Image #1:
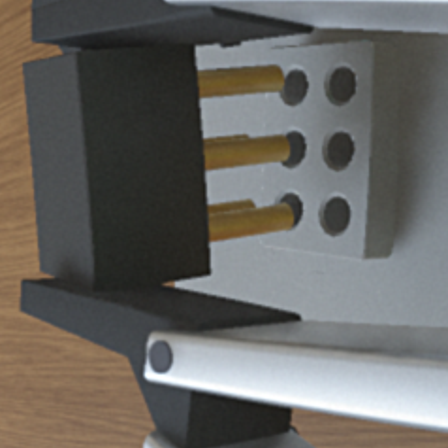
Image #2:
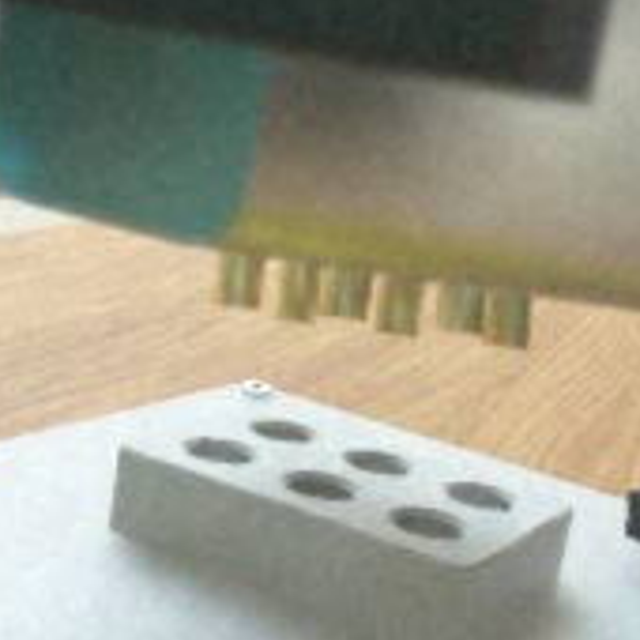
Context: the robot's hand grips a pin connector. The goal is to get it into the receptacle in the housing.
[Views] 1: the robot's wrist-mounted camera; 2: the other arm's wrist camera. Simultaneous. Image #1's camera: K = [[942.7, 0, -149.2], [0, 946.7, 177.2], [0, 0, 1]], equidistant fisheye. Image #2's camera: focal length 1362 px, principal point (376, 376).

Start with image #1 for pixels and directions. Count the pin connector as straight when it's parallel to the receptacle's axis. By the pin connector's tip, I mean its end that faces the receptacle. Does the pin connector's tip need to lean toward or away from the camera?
It needs to lean away from the camera.

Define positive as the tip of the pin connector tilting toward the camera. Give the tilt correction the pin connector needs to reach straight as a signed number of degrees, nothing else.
-13.3

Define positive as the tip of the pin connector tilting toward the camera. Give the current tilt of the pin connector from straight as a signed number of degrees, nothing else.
13.3

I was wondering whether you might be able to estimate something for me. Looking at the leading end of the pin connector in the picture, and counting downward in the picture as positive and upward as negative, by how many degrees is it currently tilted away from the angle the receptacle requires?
-8.6°
